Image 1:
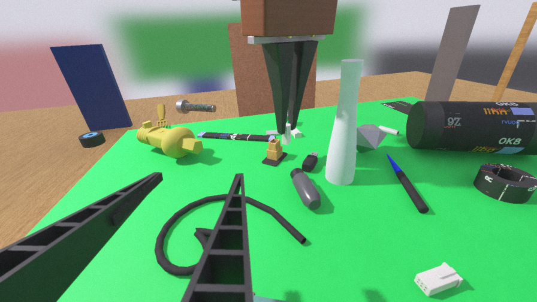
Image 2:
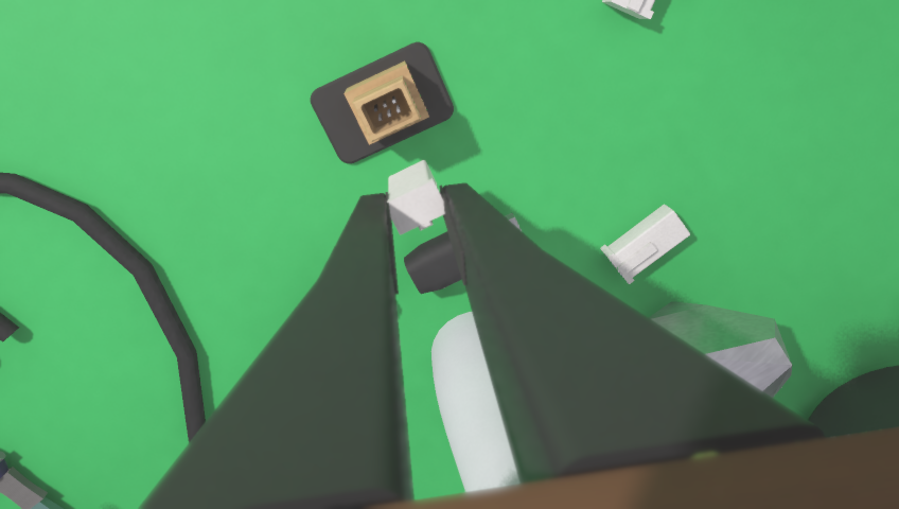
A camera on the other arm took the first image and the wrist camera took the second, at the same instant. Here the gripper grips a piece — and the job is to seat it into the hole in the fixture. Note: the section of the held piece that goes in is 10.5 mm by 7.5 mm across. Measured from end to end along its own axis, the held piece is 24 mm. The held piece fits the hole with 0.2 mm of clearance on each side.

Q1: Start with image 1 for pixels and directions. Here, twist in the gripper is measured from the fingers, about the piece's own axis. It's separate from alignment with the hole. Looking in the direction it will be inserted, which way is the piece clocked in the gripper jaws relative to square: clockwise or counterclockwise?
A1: Counterclockwise

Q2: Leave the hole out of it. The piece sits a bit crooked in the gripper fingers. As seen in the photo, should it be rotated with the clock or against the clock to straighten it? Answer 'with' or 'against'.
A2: with

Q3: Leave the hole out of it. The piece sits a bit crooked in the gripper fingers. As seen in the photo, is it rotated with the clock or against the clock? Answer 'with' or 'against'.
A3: against

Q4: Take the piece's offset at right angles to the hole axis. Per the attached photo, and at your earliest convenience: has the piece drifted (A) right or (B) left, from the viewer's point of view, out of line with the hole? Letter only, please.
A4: A

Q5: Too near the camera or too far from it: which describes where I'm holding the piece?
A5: Too near the camera.

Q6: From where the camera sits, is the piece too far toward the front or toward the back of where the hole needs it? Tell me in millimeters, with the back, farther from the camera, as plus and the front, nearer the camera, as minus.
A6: -9.8 mm

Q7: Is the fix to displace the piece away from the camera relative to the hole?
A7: Yes
